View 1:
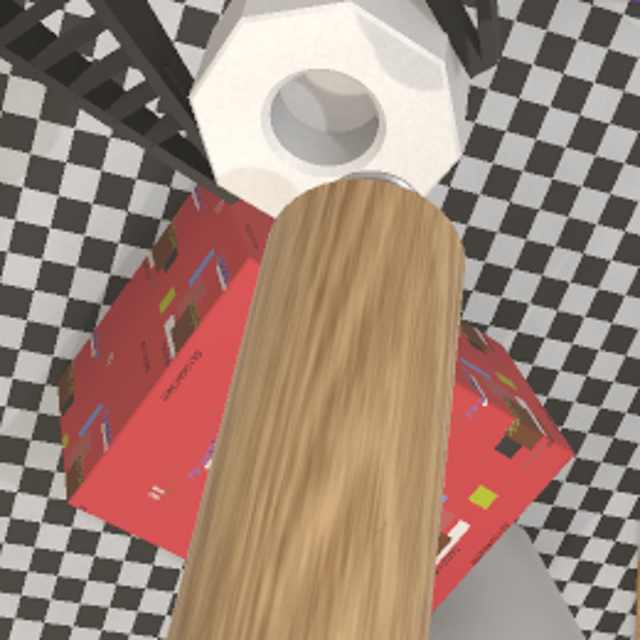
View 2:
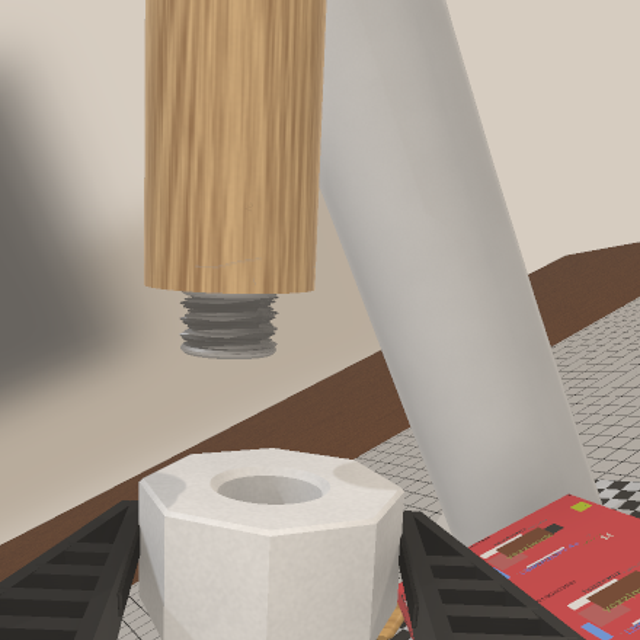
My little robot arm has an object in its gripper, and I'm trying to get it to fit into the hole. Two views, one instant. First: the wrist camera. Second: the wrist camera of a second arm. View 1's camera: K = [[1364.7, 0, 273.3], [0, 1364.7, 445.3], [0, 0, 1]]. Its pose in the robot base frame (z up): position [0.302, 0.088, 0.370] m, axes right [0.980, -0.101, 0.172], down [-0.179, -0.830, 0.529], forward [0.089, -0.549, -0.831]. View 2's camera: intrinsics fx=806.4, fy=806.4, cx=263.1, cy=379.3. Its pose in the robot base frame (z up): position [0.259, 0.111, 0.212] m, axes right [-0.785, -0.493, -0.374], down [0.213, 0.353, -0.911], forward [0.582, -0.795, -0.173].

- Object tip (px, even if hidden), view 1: [373, 214]
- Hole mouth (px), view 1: [323, 124]
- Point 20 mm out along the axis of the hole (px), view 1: [304, 204]
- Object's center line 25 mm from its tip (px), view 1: [352, 333]
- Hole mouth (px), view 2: [270, 484]
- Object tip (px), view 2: [228, 352]
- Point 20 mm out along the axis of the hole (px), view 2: [274, 359]
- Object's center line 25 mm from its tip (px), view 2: [231, 193]
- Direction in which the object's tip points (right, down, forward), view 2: [-0.03, 0.98, 0.19]
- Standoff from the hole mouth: 19.9 mm
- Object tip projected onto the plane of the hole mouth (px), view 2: [225, 470]
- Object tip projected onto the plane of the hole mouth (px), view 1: [387, 133]
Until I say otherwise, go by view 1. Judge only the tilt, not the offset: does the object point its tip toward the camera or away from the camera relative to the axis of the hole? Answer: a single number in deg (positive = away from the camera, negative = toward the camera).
0
